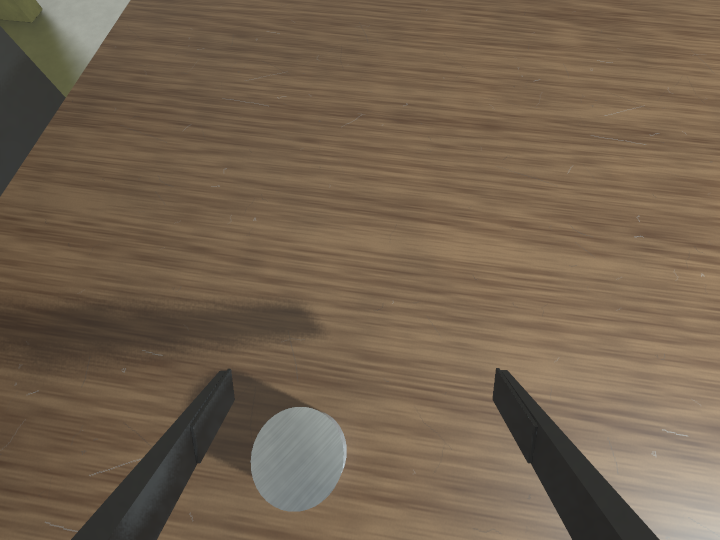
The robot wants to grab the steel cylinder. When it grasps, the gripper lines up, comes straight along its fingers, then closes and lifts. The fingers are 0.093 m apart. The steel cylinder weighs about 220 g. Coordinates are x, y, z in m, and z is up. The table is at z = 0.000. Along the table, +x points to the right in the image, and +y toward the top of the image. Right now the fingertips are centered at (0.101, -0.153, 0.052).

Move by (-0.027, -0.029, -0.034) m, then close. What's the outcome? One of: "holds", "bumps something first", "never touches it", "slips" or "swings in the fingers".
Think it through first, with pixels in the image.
Open fingertips: (187, 464) and (411, 464)
Their height above the table: 0.018 m
Way in: clear.
The fingers overlap it by 0.016 m from their tips.
Width at the pads: 0.035 m
Once gripped, the pads press on it head-on.
Weight: about 220 g
Center of mass: (302, 453)
The pads can hold that.
Answer: holds
